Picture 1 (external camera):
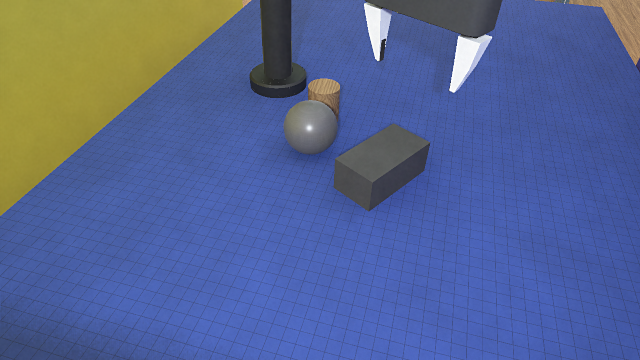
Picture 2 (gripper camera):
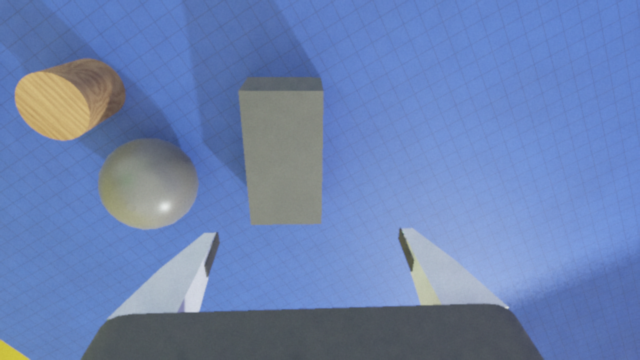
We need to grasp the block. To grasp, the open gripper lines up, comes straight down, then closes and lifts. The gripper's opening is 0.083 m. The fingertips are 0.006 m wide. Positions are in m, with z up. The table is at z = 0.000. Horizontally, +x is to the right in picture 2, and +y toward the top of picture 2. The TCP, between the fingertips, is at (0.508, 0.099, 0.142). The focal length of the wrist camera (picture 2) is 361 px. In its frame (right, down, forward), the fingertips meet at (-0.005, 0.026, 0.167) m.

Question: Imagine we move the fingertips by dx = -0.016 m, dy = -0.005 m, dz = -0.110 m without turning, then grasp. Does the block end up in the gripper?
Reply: Yes
